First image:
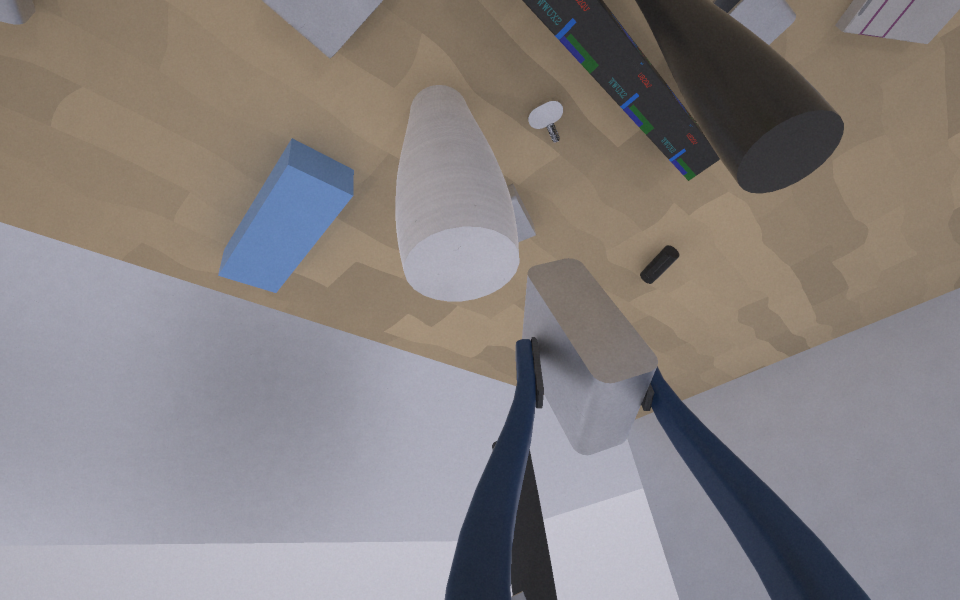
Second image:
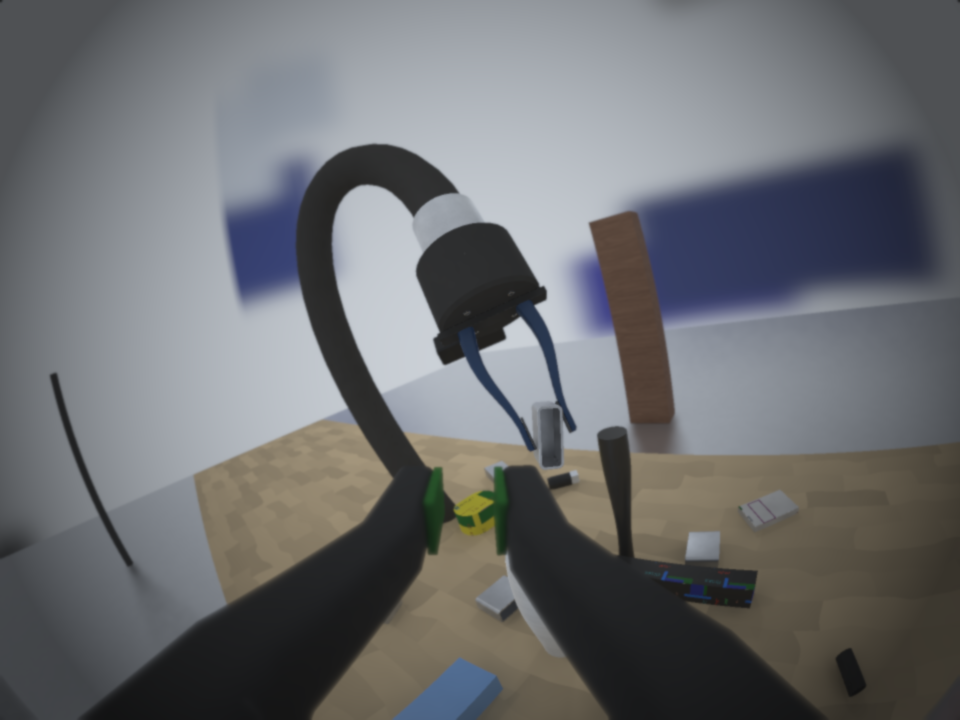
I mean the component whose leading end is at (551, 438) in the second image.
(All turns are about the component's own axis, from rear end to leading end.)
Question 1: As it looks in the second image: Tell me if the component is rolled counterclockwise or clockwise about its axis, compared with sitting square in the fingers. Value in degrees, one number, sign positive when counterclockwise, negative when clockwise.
-21
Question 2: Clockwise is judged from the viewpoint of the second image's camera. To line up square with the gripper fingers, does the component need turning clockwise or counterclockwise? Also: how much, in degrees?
counterclockwise, 21°
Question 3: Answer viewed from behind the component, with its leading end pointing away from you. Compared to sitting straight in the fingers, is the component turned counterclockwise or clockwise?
counterclockwise
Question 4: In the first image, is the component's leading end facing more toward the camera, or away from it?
away
